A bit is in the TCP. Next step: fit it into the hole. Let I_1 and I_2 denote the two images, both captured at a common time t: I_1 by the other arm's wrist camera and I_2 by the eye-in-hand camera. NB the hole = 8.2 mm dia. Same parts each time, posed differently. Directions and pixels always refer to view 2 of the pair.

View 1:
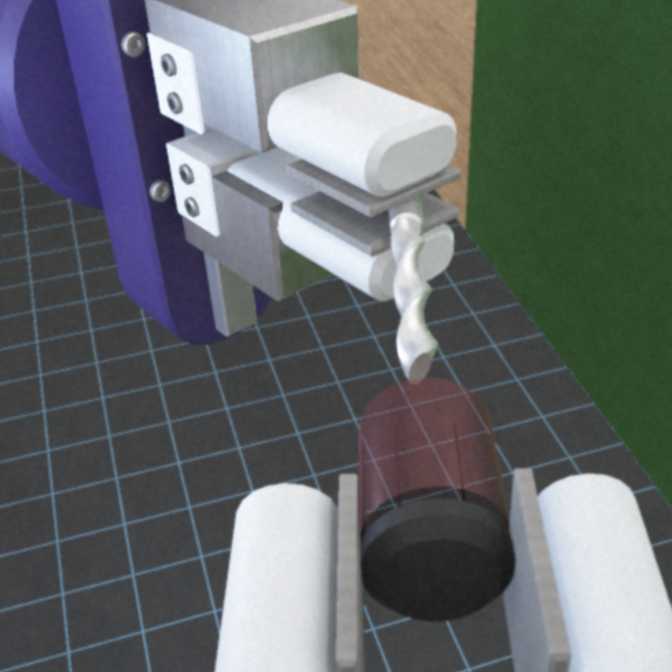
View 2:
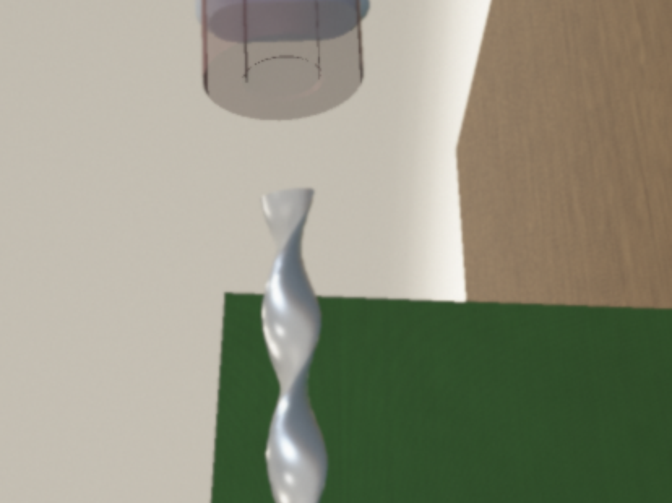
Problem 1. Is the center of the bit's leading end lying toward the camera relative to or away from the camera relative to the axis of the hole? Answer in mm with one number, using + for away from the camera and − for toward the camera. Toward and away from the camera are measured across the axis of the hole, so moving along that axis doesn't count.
0
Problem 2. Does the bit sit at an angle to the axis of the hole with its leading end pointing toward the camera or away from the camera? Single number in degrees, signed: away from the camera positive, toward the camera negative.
0
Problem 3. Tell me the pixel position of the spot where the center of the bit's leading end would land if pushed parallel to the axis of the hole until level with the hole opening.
(282, 80)

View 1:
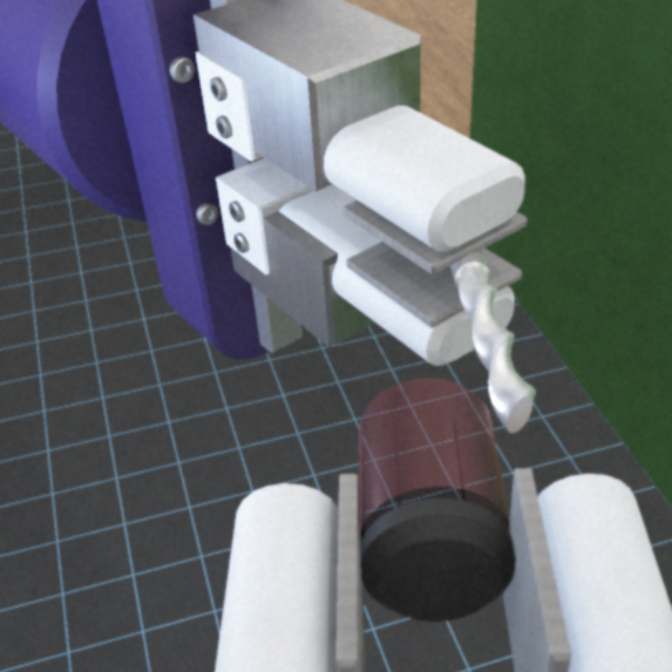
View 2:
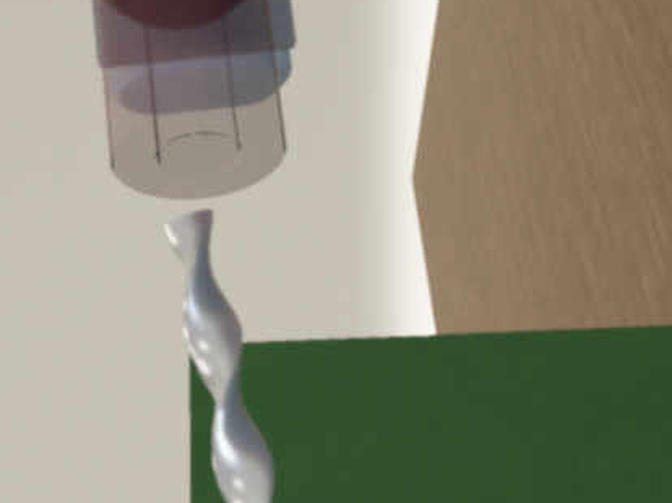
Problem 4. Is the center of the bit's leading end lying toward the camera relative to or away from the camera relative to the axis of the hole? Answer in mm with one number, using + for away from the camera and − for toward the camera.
12
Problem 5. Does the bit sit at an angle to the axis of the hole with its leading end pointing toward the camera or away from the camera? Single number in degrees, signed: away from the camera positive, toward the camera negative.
3
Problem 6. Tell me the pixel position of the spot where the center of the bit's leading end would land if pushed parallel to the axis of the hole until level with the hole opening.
(187, 215)

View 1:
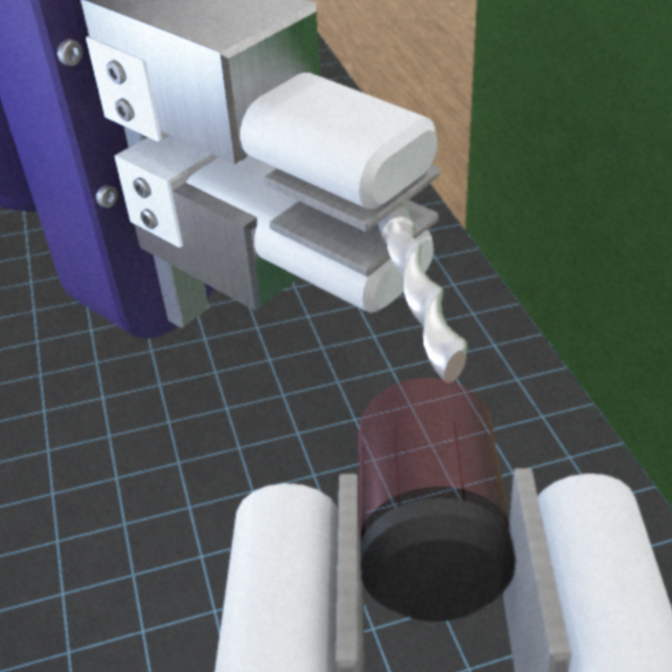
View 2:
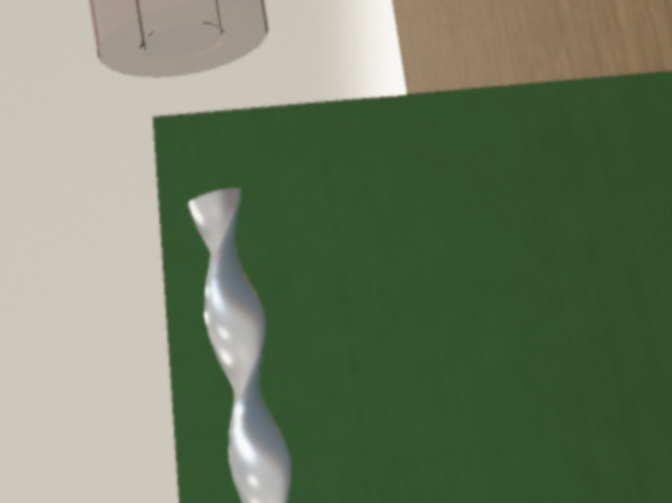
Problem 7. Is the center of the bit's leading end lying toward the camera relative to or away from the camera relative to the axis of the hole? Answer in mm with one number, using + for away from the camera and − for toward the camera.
5
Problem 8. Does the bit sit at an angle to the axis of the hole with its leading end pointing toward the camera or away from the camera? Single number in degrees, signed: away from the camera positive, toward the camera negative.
9
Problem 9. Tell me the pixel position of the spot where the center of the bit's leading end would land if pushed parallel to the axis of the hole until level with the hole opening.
(192, 61)

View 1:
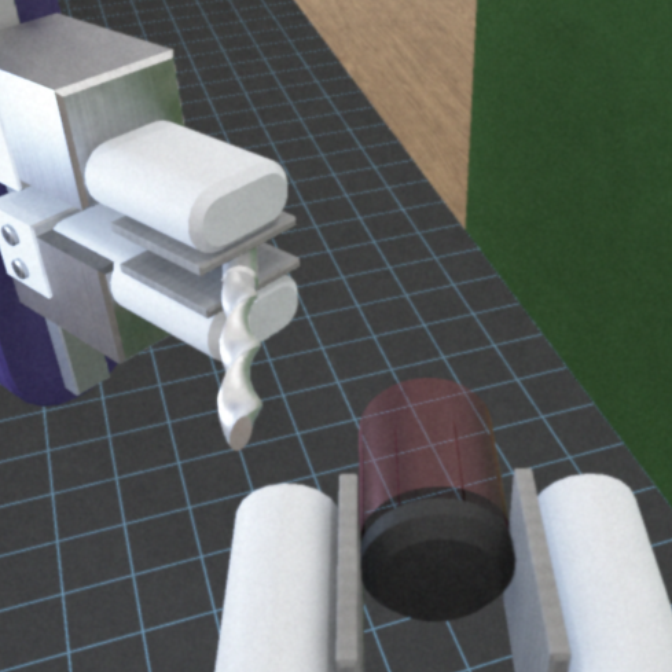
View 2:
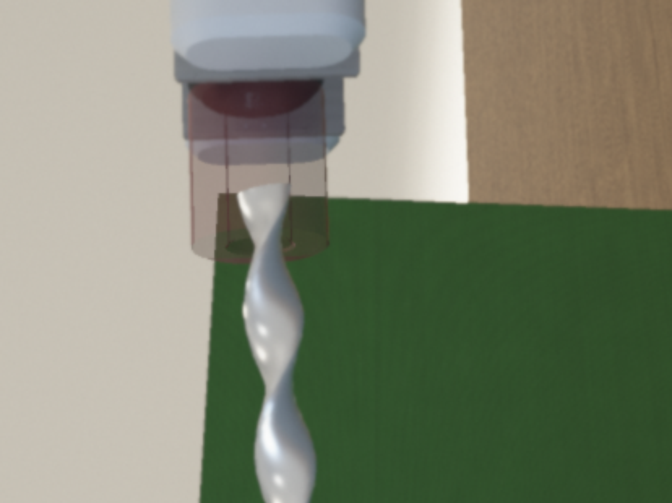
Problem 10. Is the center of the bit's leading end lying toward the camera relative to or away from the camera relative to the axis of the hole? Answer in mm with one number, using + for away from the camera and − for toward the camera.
-25
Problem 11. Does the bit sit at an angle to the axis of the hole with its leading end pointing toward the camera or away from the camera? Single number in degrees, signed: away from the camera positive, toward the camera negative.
6
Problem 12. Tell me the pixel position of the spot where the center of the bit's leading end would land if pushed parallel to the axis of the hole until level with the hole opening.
(263, 185)
